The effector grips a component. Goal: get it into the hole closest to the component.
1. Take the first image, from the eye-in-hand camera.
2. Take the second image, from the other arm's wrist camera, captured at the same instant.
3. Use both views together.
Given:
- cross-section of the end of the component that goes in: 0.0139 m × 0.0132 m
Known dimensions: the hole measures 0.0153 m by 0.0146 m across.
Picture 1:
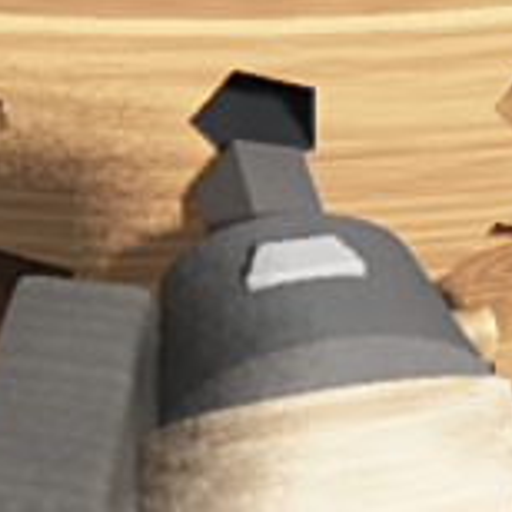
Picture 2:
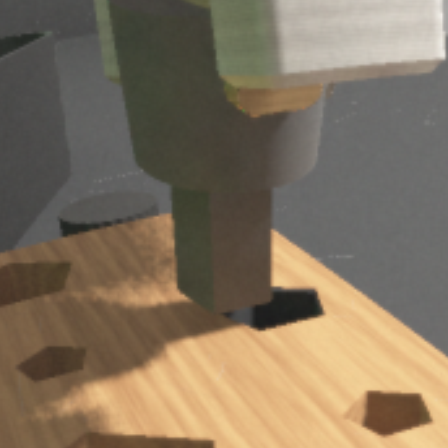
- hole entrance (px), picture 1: (258, 121)
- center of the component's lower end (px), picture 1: (254, 177)
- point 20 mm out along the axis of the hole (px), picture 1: (263, 221)
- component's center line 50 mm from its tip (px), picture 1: (348, 473)
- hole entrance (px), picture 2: (273, 305)
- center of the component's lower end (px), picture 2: (228, 290)
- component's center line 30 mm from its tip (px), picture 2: (222, 91)
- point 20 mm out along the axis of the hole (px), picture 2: (264, 176)
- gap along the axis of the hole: 4 mm
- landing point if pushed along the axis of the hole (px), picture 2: (230, 313)
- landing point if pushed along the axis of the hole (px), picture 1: (253, 160)
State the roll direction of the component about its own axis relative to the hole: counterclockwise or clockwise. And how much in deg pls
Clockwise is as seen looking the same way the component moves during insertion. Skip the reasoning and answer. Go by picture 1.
0°
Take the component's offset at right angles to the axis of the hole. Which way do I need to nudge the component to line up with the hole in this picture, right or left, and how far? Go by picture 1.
Right, 1 mm
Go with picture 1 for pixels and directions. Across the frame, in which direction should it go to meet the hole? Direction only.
right
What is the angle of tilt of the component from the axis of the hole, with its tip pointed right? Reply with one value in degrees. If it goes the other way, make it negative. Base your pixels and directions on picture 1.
-8
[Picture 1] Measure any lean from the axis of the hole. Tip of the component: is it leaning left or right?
Left.
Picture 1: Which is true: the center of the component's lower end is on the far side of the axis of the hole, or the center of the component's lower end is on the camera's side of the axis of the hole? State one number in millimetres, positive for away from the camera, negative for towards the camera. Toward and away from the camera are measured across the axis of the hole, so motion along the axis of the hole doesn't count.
6
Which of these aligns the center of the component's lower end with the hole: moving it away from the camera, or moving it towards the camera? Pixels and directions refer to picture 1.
towards
